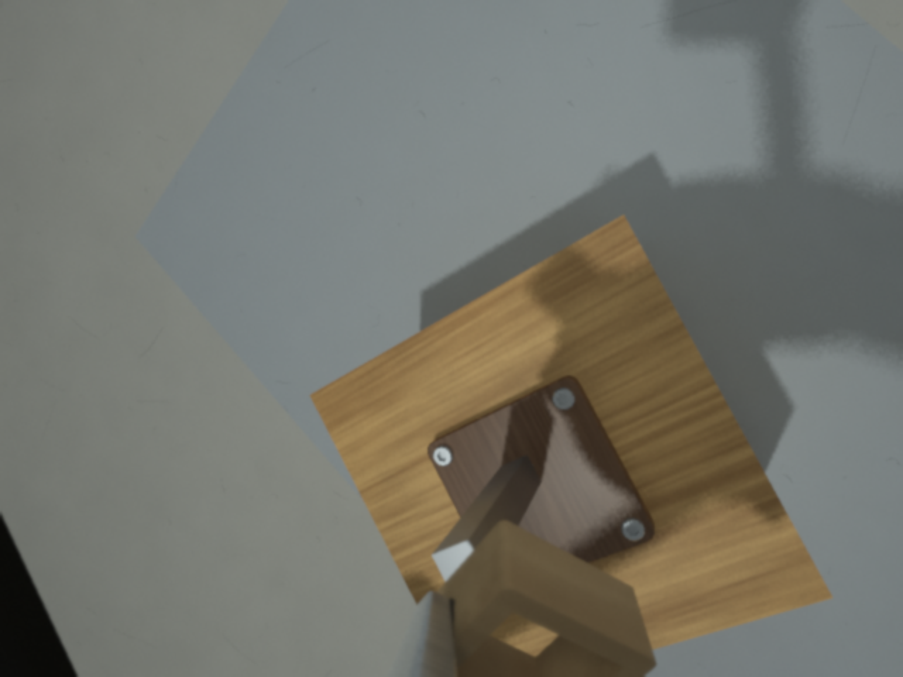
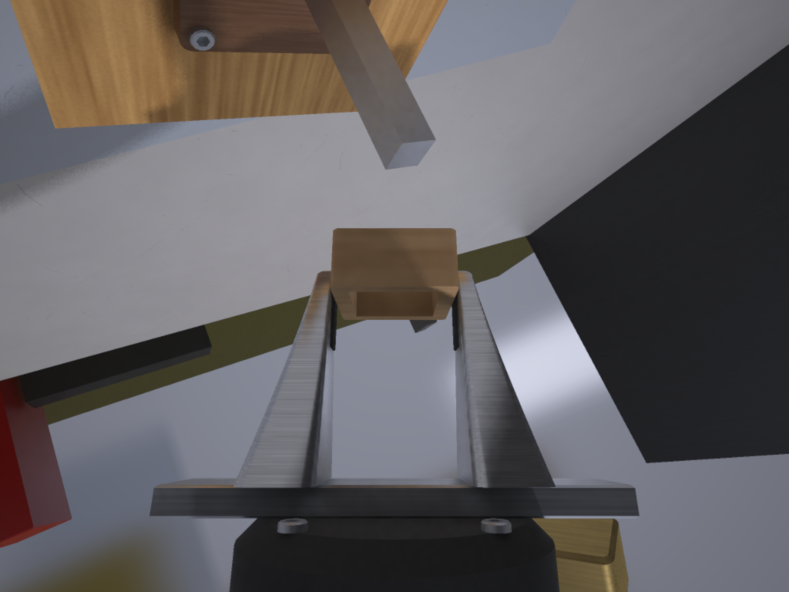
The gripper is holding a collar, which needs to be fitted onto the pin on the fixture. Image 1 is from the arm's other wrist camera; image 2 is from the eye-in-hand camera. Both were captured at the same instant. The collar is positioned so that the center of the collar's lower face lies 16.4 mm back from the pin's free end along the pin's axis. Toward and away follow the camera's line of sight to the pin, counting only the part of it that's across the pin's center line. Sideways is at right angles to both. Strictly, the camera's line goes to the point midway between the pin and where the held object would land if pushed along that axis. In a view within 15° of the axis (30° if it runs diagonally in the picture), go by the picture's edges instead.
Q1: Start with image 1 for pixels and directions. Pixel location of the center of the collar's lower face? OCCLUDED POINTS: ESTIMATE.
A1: (522, 602)
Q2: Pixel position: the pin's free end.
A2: (460, 567)
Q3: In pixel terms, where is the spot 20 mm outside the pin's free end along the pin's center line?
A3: (425, 621)
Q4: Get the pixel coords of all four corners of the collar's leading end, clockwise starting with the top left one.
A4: (502, 516), (636, 587), (539, 675), (413, 616)
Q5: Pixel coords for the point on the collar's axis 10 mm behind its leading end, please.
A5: (527, 654)
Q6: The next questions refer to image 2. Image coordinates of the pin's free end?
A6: (410, 155)
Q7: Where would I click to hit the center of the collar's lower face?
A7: (394, 252)
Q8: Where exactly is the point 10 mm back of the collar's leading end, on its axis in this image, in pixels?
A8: (394, 289)
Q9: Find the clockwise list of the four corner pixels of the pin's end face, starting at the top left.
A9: (402, 143), (436, 139), (417, 165), (385, 169)
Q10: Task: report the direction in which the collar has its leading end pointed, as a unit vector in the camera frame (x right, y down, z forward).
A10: [0.00, -0.95, 0.31]
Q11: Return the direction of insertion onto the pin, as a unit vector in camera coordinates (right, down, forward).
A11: [-0.40, -0.89, 0.20]
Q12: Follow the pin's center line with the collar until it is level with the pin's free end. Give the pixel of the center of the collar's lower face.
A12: (369, 198)
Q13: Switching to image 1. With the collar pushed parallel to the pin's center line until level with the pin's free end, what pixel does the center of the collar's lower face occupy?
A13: (539, 558)
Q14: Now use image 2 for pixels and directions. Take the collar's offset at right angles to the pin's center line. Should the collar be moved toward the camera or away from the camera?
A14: toward the camera
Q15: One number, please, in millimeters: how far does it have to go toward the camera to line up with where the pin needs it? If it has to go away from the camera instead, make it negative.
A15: +11.3 mm
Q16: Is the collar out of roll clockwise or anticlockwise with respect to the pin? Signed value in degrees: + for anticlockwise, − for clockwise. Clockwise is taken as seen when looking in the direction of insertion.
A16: 25
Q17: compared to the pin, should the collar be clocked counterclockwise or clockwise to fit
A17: clockwise
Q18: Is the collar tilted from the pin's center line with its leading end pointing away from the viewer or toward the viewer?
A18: away
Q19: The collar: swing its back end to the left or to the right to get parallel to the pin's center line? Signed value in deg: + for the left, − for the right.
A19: -22
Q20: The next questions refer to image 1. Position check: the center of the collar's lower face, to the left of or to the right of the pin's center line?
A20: right
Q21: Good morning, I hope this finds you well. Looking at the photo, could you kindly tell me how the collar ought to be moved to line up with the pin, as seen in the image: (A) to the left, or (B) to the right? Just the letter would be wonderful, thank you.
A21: A
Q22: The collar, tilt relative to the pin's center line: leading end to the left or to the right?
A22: left
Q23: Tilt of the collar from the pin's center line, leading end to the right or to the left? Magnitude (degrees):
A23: 22° left
